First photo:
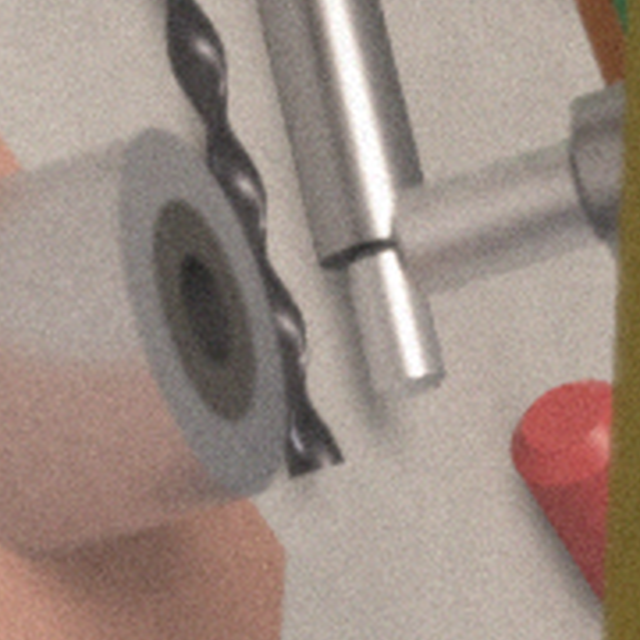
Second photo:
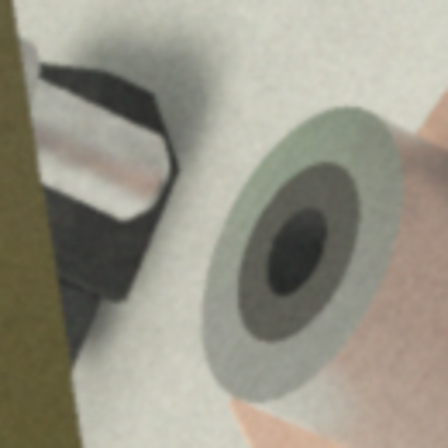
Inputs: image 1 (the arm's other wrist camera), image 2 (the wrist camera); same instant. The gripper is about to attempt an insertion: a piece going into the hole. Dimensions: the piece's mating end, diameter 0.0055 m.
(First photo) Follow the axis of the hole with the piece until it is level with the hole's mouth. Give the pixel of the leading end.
(205, 310)
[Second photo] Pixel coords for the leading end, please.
(150, 182)
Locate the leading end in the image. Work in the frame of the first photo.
(402, 248)
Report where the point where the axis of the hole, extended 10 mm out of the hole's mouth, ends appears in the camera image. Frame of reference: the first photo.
(383, 254)
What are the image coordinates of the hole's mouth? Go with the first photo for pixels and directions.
(205, 310)
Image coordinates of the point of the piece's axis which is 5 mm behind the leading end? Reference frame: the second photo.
(81, 149)
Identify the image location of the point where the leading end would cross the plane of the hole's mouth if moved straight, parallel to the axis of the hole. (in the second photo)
(296, 251)
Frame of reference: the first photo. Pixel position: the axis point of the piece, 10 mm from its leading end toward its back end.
(585, 190)
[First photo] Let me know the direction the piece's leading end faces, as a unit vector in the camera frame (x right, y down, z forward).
[-0.93, 0.31, 0.20]
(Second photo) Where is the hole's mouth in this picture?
(296, 251)
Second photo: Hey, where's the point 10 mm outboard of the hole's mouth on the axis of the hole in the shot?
(163, 188)
